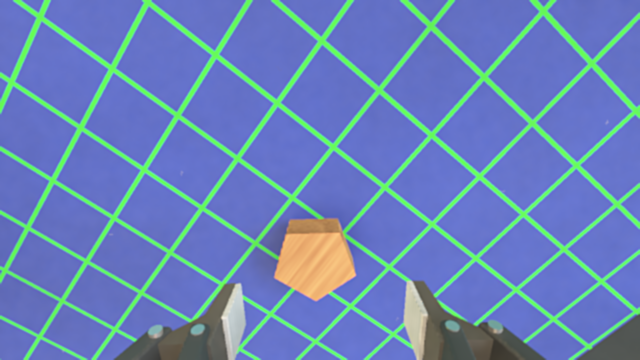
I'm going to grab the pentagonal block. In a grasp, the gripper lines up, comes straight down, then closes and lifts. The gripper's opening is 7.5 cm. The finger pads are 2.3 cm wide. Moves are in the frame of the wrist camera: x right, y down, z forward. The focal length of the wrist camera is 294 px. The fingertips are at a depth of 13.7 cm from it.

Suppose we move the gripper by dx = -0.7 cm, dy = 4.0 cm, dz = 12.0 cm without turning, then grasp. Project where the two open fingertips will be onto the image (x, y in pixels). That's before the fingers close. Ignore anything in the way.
(271, 292) and (357, 290)

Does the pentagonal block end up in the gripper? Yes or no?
No

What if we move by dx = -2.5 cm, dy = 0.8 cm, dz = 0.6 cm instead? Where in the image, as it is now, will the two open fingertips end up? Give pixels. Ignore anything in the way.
(195, 315) and (349, 313)

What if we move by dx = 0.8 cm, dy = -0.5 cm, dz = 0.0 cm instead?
(261, 293) and (423, 291)
